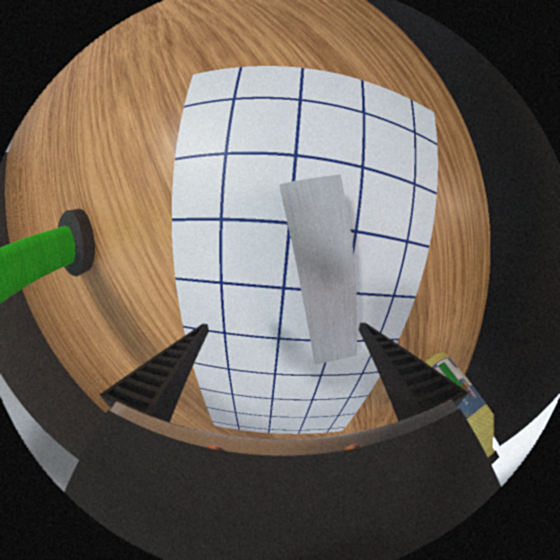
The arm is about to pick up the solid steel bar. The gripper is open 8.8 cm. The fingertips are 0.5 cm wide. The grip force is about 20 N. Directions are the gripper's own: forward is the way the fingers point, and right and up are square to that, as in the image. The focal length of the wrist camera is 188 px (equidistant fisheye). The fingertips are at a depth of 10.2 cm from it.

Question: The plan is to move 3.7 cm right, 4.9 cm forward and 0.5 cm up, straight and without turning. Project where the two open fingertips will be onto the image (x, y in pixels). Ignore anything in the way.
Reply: [274, 286] and [378, 285]

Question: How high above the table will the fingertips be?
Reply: 1.6 cm

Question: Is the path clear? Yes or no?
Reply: Yes

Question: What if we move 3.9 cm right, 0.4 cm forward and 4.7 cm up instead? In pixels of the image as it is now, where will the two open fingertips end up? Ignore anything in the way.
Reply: [272, 243] and [422, 248]

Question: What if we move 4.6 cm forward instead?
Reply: [228, 294] and [339, 293]

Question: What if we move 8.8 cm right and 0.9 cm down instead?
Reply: [356, 338] and [450, 323]

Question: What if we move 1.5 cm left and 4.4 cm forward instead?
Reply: [209, 295] and [320, 295]
